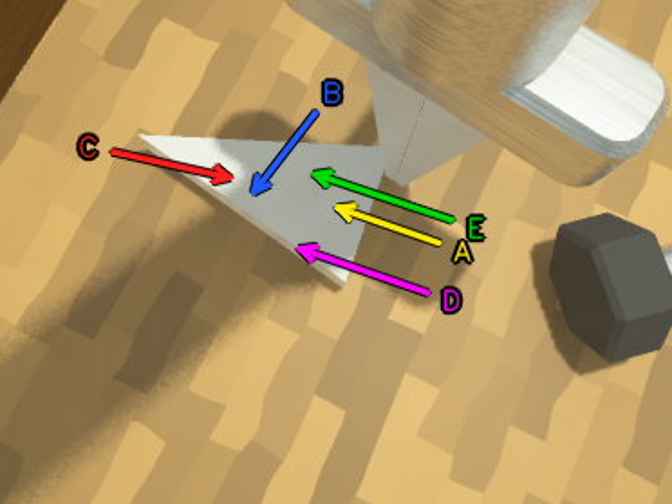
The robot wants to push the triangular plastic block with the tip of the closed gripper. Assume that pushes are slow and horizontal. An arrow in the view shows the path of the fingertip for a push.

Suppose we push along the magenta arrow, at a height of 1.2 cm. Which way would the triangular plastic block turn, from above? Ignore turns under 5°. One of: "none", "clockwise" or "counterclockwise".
clockwise
